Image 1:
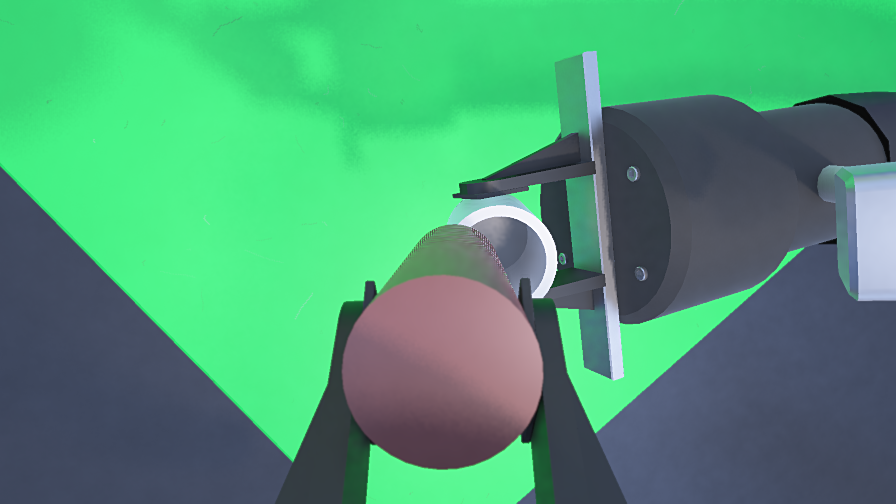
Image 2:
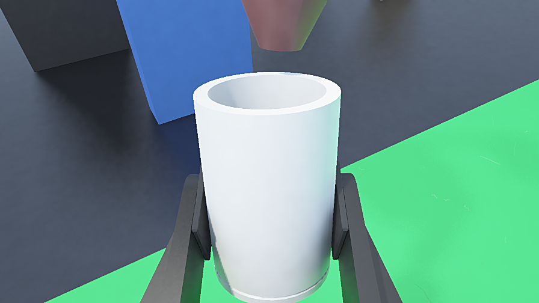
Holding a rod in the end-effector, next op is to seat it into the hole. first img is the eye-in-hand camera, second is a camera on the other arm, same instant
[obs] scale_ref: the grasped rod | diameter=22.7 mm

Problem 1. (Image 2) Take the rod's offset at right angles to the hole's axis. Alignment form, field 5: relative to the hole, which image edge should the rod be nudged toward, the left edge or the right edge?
Left edge
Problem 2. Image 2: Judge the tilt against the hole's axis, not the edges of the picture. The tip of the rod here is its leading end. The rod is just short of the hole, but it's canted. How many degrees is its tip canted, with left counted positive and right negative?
+4°
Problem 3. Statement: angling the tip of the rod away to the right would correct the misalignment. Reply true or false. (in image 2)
true
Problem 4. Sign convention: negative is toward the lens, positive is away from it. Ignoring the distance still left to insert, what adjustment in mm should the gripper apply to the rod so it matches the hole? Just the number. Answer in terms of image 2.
-12.6
